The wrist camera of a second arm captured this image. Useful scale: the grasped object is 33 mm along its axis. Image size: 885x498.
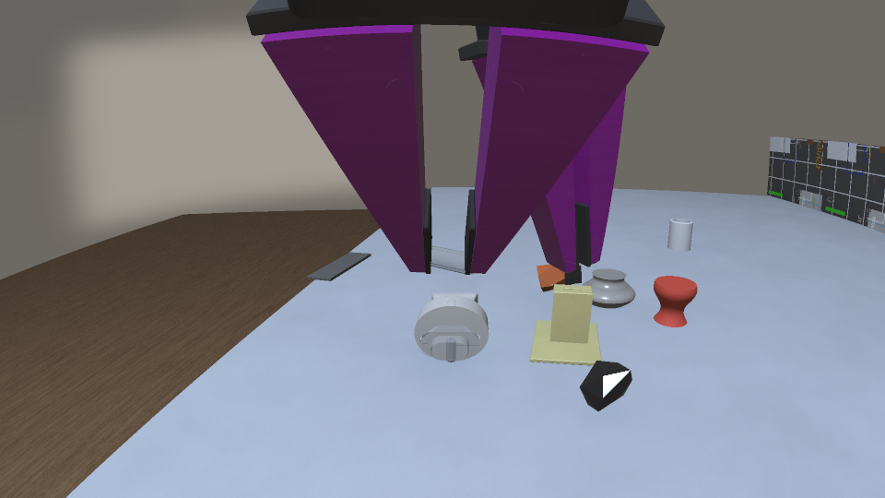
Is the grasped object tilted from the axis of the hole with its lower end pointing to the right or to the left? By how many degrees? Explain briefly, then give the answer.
Lower end at (573, 283)
10 mm back along its center line: (572, 266)
If it were straight, that would be at (574, 265)
The difference has a component of 1.7 px to the left
At about 1.9 px/mm, that's 1.7 / 1.9 = 0.9 mm
Its rear end leans asin(0.9 / 10) = 5° that way, so its lower end points to the right
Answer: right, 5 degrees

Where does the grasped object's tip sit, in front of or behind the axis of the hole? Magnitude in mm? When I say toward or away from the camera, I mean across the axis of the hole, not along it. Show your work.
Lower end at (573, 283), hole at (573, 288)
Gap along the axis ≈ 2.7 mm
Pushed straight in, it lands at (573, 288)
Its miss has a component of 0.3 px away from the viewer
Scale that way ≈ 0.65 px/mm
Offset = 0.3 / 0.65 = 0.5 mm
Answer: behind, 0.5 mm

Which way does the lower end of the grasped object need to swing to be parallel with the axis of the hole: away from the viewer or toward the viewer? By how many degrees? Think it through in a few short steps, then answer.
Lower end at (573, 283)
10 mm back along its center line: (572, 266)
If it were straight, that would be at (574, 265)
The difference has a component of 0.7 px toward the viewer
At about 0.57 px/mm, that's 0.7 / 0.57 = 1.2 mm
Its rear end leans asin(1.2 / 10) = 7° that way, so its lower end points away from the viewer
Answer: toward, 7 degrees
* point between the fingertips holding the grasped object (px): (573, 264)
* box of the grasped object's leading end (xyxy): [565, 282, 581, 284]
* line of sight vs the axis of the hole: 70 degrees
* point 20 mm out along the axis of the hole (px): (575, 252)
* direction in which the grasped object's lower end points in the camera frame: [0.15, 0.93, 0.34]
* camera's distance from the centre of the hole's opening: 22.6 cm
